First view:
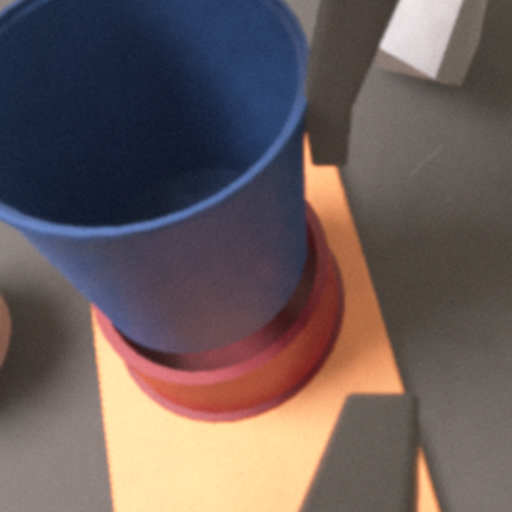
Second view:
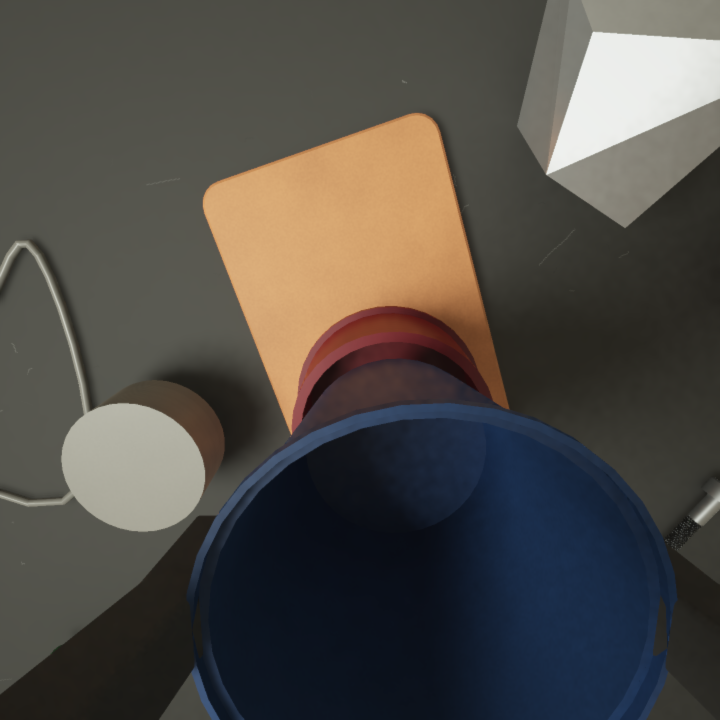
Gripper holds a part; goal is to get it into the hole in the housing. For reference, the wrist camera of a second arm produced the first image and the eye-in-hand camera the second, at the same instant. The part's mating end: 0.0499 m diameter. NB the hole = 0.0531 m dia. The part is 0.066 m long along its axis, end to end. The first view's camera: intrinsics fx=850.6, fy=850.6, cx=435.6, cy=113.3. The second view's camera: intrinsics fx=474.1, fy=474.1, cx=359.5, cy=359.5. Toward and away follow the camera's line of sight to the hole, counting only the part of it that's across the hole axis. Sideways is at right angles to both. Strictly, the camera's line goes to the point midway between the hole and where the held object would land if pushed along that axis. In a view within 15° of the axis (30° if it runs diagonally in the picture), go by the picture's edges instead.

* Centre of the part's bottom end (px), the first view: [202, 253]
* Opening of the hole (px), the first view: [211, 265]
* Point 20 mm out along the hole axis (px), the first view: [193, 232]
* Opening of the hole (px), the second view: [393, 431]
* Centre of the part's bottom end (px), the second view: [395, 449]
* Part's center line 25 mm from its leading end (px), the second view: [403, 493]
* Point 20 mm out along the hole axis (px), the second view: [398, 466]
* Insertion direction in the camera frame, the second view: [0.01, -0.28, 0.96]
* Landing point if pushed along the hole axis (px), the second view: [393, 434]
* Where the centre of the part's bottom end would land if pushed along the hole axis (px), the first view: [210, 269]

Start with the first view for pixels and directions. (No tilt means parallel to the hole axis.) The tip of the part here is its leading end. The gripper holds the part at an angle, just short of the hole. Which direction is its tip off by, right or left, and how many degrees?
Left, 3 degrees

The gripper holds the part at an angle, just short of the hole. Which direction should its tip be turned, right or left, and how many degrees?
Right, 3 degrees

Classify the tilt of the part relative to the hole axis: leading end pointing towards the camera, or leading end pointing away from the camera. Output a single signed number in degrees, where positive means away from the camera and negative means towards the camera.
-4

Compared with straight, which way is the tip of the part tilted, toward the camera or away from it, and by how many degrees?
Toward the camera, 4°

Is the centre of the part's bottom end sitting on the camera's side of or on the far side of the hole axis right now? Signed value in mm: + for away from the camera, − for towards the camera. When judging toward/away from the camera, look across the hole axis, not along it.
-0.7

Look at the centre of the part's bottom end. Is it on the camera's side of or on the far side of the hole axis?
Camera's side

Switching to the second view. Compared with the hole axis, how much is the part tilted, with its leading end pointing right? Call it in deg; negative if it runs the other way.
-1
